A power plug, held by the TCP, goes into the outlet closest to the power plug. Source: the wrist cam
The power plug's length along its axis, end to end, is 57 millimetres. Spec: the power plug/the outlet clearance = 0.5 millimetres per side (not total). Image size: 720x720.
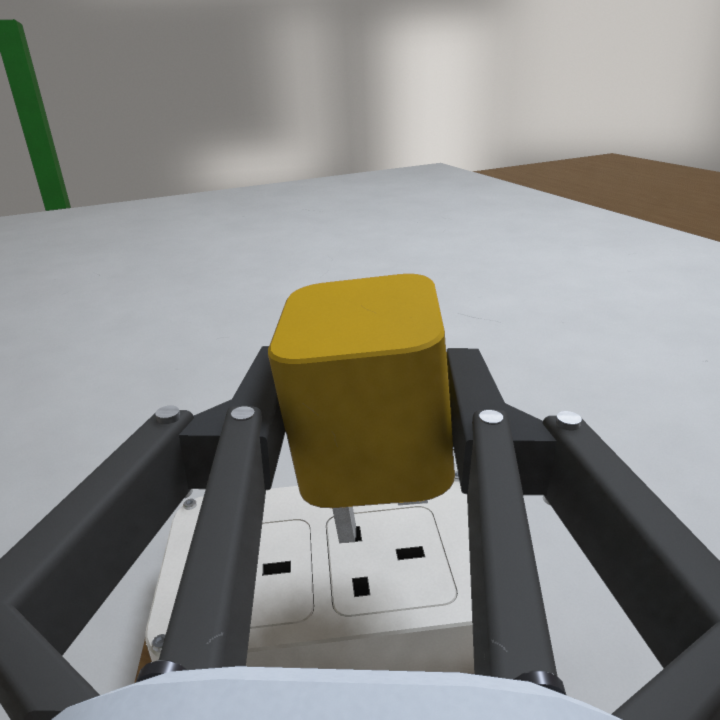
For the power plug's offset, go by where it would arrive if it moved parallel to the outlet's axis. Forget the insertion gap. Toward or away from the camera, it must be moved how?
Away from the camera
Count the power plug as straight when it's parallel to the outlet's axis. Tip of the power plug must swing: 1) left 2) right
1
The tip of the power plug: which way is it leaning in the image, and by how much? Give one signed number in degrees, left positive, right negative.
-5°
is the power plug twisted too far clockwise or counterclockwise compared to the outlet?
clockwise
